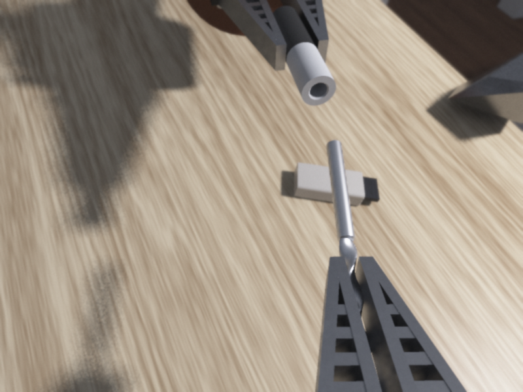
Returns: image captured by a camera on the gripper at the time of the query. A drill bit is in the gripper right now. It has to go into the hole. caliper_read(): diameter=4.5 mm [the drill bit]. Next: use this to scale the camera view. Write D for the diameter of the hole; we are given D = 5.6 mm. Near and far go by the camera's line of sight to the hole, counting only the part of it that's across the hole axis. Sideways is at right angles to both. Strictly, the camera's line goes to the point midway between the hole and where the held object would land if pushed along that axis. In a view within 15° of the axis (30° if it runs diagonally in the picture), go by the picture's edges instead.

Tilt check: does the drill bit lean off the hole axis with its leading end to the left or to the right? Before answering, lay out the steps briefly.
Leading end at x=333, y=143
30 mm back along its center line: x=345, y=235
If it were straight, that would be at x=372, y=225
The difference has a component of 27.9 px to the left
At about 3.98 px/mm, that's 27.9 / 3.98 = 7.0 mm
Its back end leans asin(7.0 / 30) = 13° that way, so its leading end points to the right
So: Right
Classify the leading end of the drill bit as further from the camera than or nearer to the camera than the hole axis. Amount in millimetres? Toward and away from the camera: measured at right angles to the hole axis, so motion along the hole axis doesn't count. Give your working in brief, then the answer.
Leading end at x=333, y=143, hole at x=318, y=91
Gap along the axis ≈ 16.2 mm
Pushed straight in, it lands at x=317, y=109
Its miss has a component of 15.1 px further from the camera
Scale that way ≈ 2.34 px/mm
Offset = 15.1 / 2.34 = 6.5 mm
So: Further, 6.5 mm
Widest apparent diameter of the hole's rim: 19 px
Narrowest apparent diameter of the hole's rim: 13 px
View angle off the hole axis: 42 degrees
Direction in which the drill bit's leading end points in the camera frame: [-0.01, -0.86, 0.52]
